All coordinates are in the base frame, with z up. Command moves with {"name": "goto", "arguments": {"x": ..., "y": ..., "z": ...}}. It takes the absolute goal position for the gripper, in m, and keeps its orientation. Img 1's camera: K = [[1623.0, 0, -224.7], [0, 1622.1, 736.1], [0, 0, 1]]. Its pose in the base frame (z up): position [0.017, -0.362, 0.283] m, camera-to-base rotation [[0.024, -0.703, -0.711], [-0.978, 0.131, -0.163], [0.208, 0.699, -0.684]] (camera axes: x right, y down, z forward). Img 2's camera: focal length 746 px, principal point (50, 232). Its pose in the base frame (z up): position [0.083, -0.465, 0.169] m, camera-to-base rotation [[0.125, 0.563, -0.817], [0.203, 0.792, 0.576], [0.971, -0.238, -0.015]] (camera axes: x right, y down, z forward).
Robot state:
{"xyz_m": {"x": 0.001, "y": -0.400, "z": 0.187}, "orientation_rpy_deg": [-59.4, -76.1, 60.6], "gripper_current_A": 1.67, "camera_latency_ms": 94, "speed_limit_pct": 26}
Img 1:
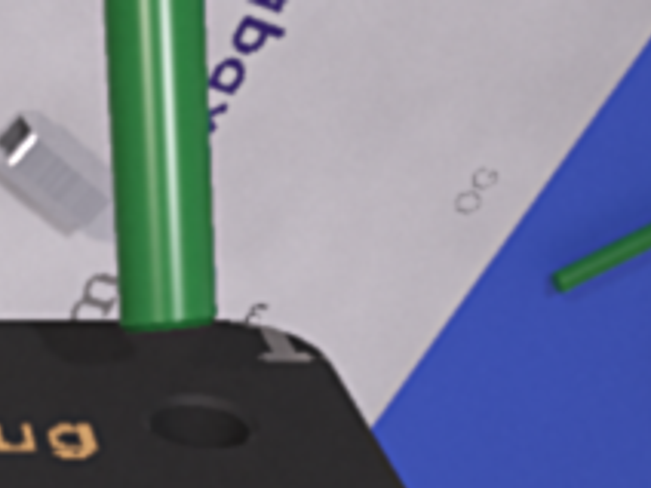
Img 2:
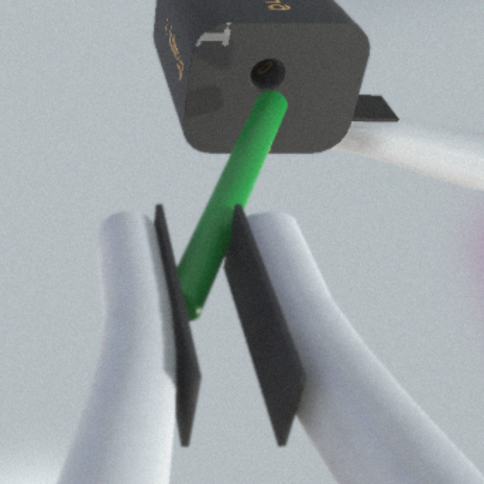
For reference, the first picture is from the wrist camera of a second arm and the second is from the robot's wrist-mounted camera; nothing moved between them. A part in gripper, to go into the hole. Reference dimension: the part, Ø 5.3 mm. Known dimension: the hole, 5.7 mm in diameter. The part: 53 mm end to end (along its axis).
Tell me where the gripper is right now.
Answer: {"x": 0.001, "y": -0.400, "z": 0.187}

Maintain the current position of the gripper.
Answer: {"name": "goto", "arguments": {"x": 0.001, "y": -0.400, "z": 0.187}}

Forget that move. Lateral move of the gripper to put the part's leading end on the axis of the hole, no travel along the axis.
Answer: {"name": "goto", "arguments": {"x": 0.001, "y": -0.403, "z": 0.188}}

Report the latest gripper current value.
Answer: 1.67 A
